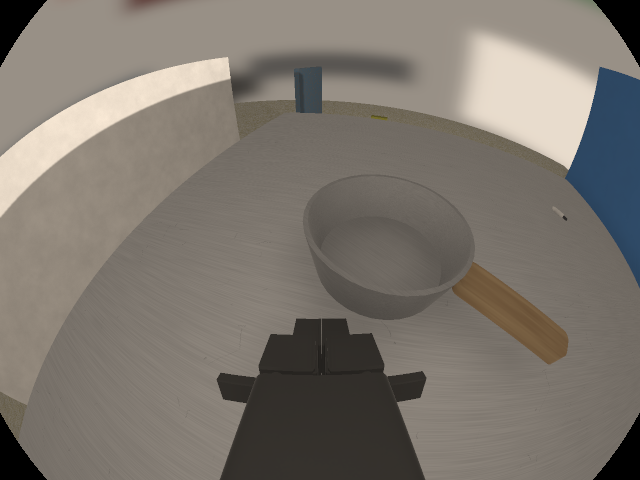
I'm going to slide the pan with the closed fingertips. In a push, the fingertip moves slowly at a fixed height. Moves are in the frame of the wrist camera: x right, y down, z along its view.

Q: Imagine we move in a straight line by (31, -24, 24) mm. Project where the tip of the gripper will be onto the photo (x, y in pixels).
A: (365, 286)

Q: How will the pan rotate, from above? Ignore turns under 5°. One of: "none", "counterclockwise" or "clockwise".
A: none

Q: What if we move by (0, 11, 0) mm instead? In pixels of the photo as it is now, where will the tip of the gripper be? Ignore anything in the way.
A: (321, 348)

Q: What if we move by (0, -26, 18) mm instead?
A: (321, 286)
